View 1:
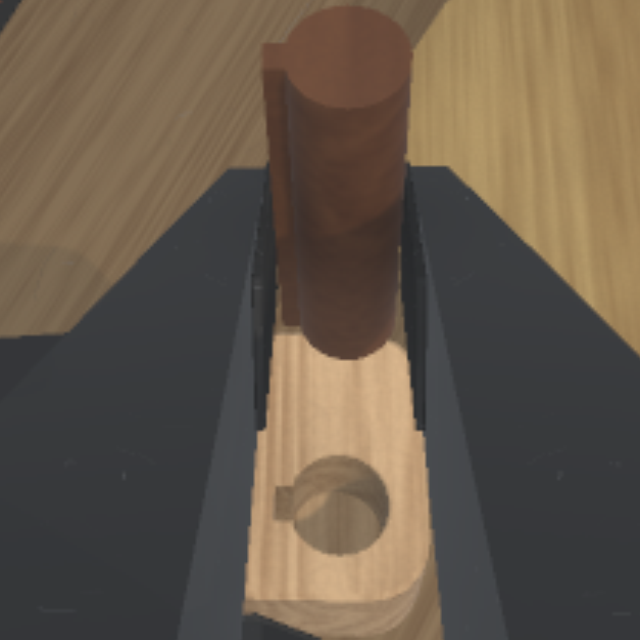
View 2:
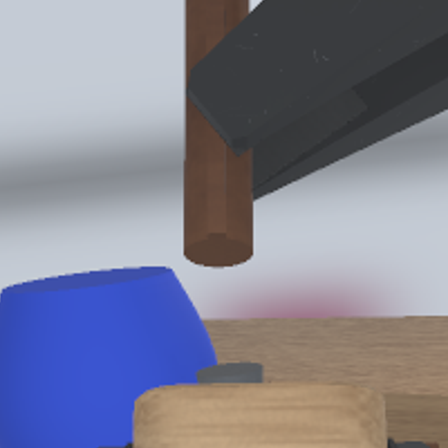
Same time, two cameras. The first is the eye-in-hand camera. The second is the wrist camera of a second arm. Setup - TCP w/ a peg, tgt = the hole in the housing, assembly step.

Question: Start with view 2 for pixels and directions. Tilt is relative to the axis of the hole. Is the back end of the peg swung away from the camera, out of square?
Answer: No

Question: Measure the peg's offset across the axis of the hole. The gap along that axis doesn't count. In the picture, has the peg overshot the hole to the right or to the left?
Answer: It has overshot to the left.

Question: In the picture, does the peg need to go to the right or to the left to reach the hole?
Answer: It needs to go to the right.

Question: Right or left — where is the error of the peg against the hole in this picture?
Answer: Left
